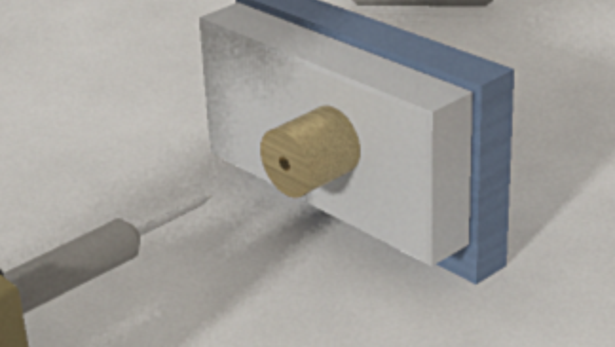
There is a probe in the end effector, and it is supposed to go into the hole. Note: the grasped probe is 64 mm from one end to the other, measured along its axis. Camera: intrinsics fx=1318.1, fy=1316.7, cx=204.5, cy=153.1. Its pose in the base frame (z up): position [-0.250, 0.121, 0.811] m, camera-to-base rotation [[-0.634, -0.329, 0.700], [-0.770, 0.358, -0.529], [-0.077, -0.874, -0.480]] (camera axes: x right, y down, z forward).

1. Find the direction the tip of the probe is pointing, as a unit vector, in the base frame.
[0.00, -1.00, 0.00]
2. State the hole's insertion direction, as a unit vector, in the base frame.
[0.00, -1.00, 0.00]
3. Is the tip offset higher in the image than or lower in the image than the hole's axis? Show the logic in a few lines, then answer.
Tip at [211, 195], hole at [284, 163]
Gap along the axis ≈ 19.3 mm
Pushed straight in, it lands at [282, 161]
Its miss has a component of 3.1 px toward the top of the picture
Scale that way ≈ 4.82 px/mm
Offset = 3.1 / 4.82 = 0.6 mm
Answer: higher
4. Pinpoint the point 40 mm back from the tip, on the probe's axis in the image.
[45, 277]
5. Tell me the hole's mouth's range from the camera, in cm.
27.4 cm
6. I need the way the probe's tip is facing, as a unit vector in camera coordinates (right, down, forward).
[0.77, -0.36, 0.53]
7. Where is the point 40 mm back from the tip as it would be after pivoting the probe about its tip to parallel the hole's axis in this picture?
[44, 277]
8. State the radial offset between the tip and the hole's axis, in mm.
0.6 mm
